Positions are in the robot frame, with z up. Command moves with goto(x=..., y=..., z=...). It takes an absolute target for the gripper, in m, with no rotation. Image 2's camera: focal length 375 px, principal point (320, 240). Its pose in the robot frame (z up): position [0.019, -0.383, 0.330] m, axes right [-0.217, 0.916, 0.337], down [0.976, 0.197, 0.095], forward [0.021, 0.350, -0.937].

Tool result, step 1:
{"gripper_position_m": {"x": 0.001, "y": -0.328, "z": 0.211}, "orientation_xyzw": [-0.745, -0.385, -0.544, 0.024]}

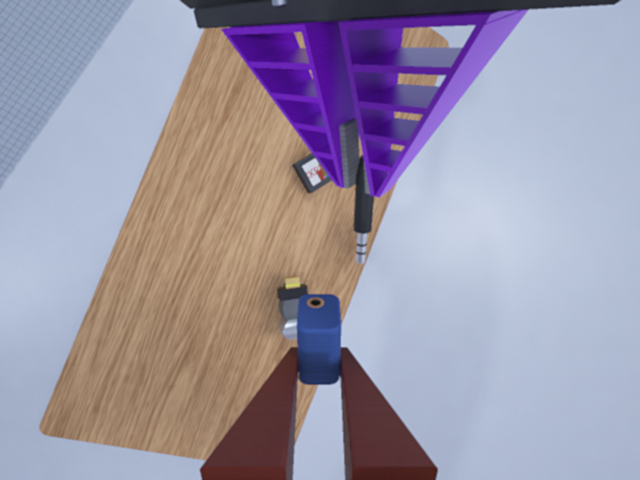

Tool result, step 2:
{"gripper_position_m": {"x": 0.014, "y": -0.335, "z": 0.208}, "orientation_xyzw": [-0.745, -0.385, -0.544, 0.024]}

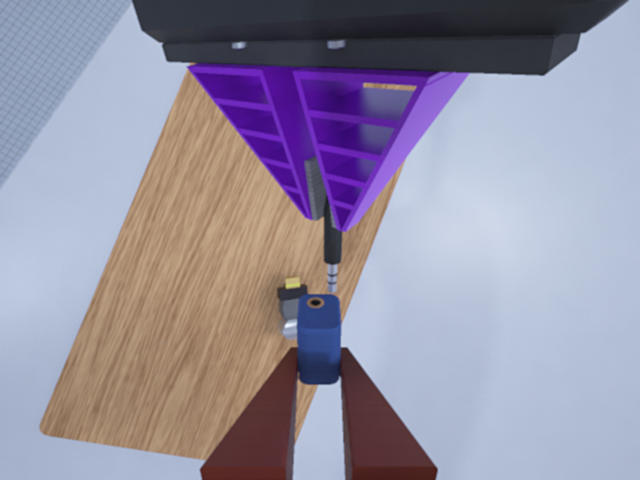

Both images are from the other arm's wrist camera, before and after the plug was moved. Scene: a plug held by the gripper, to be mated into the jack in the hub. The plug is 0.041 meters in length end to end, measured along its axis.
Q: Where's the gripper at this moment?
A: {"x": 0.014, "y": -0.335, "z": 0.208}
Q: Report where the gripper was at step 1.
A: {"x": 0.001, "y": -0.328, "z": 0.211}
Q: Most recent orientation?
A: [-0.745, -0.385, -0.544, 0.024]
